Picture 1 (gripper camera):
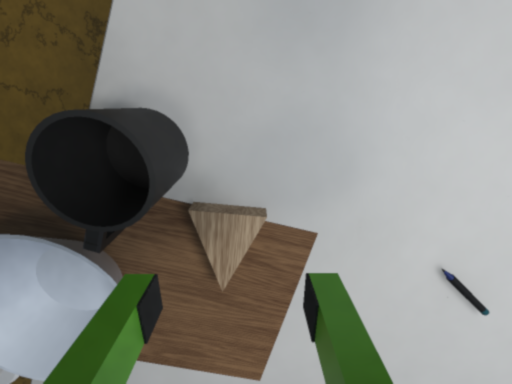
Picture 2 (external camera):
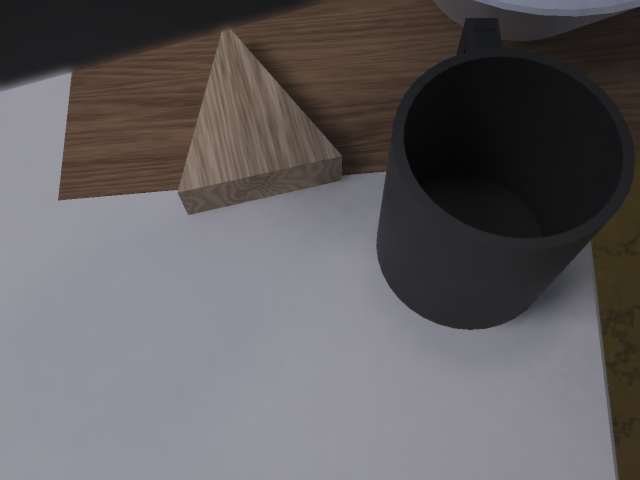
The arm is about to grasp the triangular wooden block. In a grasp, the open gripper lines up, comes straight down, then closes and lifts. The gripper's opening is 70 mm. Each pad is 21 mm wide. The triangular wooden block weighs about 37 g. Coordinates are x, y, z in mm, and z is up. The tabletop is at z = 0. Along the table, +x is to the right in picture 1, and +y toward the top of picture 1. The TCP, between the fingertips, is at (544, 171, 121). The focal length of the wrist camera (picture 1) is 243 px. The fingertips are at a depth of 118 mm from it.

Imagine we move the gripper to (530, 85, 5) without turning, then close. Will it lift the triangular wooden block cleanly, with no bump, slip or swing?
Yes
